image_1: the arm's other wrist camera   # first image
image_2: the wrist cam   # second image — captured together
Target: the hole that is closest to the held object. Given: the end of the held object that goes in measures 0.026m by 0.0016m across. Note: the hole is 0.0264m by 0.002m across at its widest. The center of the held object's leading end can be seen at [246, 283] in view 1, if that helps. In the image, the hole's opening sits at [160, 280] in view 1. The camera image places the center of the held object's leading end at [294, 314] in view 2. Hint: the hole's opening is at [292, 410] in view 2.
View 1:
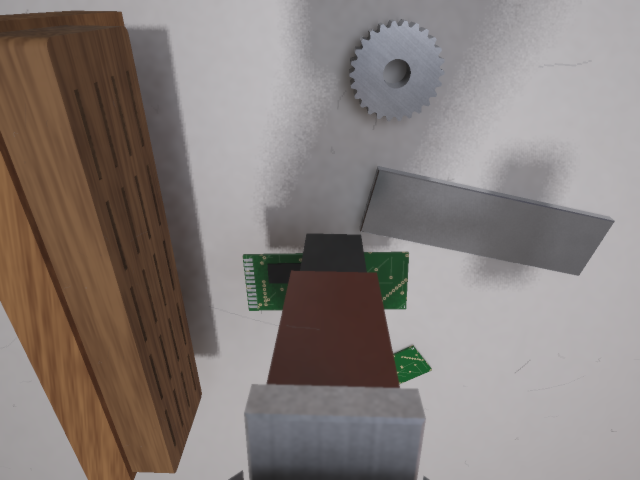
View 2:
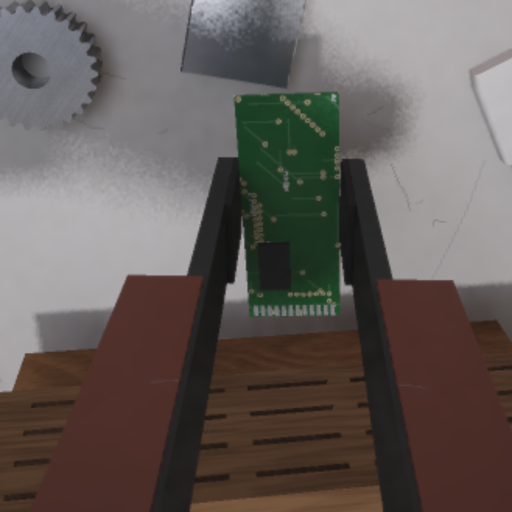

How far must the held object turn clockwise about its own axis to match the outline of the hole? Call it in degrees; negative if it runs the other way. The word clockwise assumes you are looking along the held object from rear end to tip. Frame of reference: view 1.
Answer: -8

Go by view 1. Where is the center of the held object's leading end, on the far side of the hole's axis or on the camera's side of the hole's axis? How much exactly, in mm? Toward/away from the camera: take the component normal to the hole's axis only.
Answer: Far side, 0.1 mm

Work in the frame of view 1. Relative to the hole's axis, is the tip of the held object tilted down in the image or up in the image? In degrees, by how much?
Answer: Down, 2°

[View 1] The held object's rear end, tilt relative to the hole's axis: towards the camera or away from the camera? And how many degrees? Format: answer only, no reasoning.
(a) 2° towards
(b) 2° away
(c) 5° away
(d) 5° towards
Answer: a
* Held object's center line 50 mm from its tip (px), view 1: [365, 281]
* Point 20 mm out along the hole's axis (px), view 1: [207, 282]
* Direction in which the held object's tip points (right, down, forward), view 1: [-1.00, 0.02, 0.04]
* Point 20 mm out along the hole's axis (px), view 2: [293, 359]
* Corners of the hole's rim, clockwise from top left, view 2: [249, 411], [333, 404], [334, 409], [250, 416]
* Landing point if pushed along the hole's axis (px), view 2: [292, 410]
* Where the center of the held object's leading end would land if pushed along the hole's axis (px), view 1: [160, 280]

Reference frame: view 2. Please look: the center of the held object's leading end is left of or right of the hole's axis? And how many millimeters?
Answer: Right, 0.1 mm

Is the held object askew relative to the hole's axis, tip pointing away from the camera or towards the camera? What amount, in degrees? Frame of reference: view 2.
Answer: 0°
